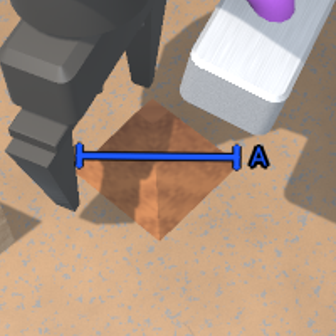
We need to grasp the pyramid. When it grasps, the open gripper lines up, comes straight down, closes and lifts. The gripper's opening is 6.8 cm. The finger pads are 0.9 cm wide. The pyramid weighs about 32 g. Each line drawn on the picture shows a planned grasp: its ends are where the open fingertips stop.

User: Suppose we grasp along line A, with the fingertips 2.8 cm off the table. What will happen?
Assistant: It slips out as the fingers close.
